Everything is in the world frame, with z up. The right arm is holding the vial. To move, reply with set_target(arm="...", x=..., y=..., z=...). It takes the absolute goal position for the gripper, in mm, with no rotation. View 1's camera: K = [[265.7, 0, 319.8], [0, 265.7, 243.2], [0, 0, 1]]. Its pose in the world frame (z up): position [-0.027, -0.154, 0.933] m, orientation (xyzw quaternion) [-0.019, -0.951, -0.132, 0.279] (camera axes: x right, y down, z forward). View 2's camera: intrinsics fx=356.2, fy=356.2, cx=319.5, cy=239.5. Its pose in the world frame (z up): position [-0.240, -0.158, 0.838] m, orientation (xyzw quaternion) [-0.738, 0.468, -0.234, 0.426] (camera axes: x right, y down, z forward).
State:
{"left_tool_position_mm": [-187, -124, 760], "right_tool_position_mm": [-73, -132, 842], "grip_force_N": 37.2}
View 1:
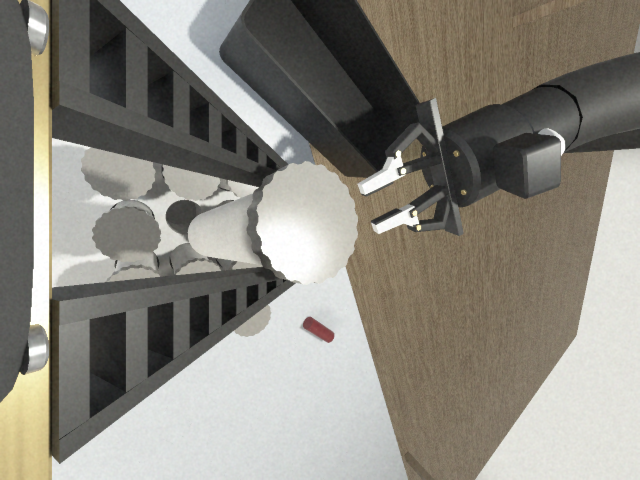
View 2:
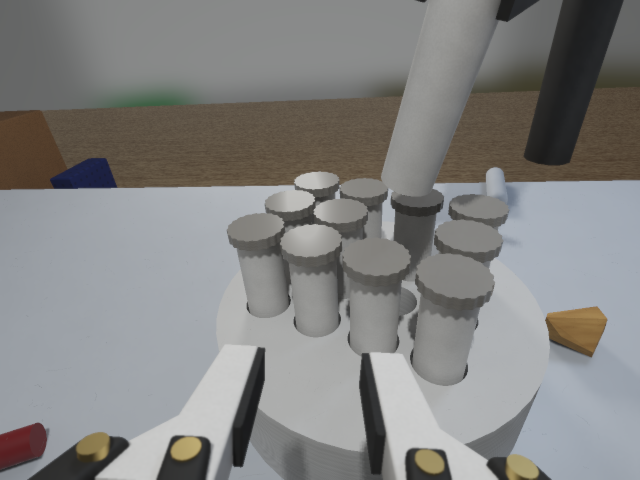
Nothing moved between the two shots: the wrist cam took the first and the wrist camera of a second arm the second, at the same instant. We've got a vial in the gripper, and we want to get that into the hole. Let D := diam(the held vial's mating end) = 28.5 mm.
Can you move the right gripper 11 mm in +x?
set_target(arm="right", x=-62, y=-132, z=842)
